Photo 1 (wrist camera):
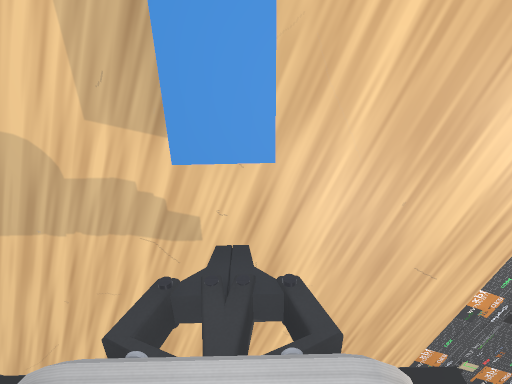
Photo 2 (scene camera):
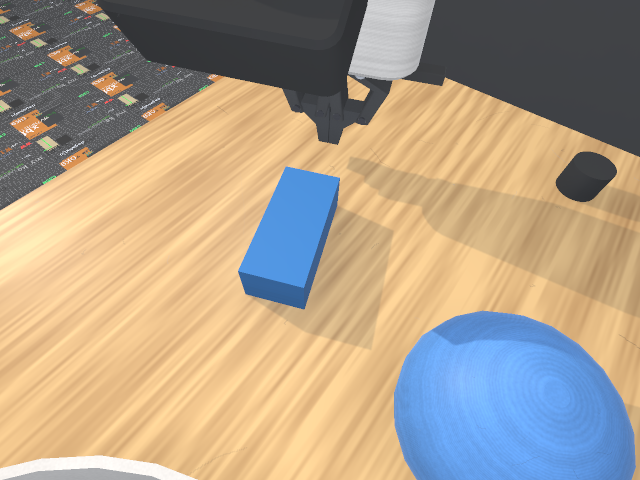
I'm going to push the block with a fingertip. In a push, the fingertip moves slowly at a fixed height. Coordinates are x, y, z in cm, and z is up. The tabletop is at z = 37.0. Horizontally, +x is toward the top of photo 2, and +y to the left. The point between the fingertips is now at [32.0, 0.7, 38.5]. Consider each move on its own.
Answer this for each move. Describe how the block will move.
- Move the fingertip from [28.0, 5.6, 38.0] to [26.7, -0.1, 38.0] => It slides, and turns clockwise by about 50° (seen from above).
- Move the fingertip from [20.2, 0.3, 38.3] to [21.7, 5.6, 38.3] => It slides, and turns clockwise by about 50° (seen from above).
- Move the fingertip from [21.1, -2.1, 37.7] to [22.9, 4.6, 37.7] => It slides, and turns clockwise by about 60° (seen from above).
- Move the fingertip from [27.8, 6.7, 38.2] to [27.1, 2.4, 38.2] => It slides, and turns clockwise by about 25° (seen from above).
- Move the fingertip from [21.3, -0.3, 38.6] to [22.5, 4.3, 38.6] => It slides, and turns clockwise by about 45° (seen from above).
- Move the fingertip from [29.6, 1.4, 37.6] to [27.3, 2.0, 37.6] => It slides along with almost no turn.
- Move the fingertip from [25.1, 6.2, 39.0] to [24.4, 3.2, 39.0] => It slides along with almost no turn.
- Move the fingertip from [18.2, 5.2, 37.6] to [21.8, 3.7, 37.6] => It slides along with almost no turn.
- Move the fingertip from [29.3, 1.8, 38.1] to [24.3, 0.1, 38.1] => It slides, and turns clockwise by about 30° (seen from above).
